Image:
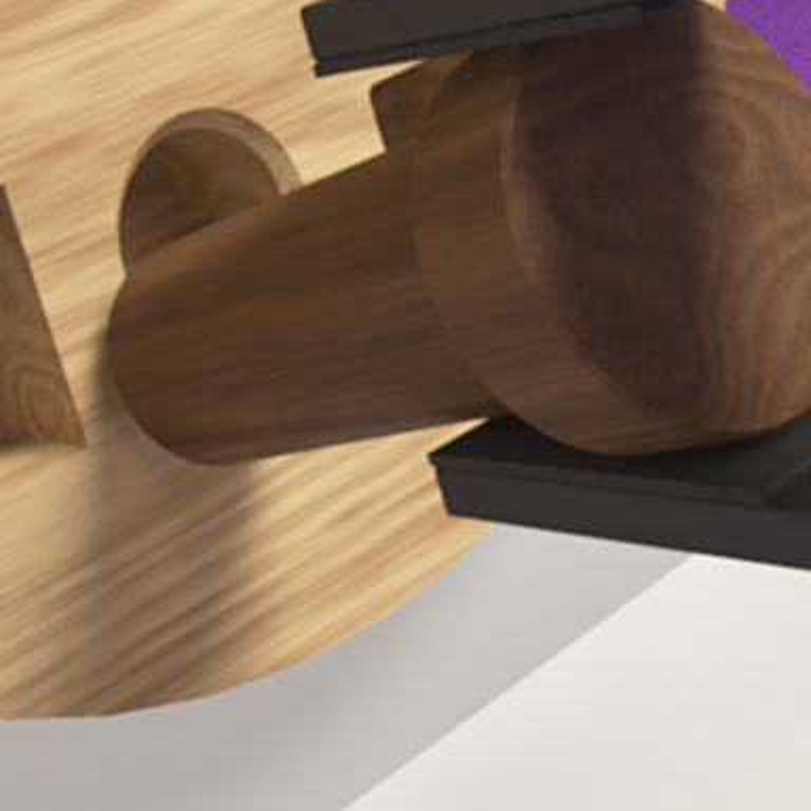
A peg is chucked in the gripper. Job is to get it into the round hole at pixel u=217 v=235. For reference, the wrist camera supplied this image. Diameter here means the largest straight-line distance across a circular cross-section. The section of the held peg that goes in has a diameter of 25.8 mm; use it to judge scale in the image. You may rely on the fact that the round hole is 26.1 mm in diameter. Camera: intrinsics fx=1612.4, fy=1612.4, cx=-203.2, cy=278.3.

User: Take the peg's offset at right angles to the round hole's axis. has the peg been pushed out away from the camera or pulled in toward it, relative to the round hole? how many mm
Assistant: pulled in toward the camera, 6 mm
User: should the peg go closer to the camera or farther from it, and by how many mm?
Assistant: farther from the camera, 6 mm
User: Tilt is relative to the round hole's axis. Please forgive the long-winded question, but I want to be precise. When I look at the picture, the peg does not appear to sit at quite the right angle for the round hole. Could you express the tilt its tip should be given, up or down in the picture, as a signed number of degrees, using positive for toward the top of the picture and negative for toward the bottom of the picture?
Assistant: +11°
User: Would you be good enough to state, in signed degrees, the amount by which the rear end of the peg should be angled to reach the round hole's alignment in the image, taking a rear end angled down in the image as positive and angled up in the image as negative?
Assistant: +11°
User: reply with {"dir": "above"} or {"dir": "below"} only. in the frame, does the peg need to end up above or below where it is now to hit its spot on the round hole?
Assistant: {"dir": "above"}
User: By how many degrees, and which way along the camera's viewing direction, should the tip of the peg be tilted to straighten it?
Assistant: 7° toward the camera
